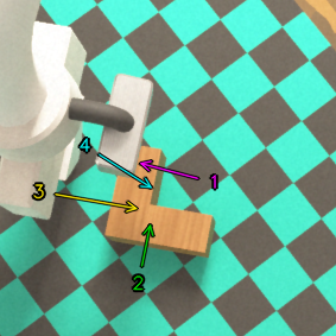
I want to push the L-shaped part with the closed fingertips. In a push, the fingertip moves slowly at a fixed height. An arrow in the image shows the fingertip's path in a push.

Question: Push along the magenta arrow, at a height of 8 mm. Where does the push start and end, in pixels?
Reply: From (198, 178) to (141, 163)

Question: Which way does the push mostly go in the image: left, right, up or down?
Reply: left

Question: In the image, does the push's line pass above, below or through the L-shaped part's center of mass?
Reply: Above it

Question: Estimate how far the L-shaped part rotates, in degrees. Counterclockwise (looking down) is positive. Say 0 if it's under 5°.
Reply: 28
